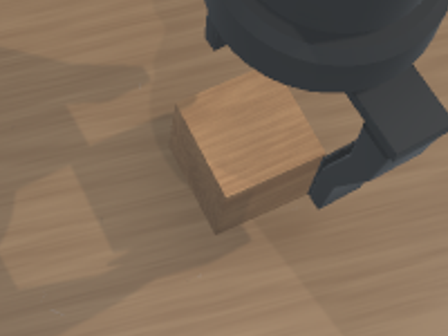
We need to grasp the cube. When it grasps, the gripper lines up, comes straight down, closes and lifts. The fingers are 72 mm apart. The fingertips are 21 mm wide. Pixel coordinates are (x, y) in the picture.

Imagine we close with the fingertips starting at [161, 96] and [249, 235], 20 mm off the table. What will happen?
It's held firmly, and lifts cleanly.
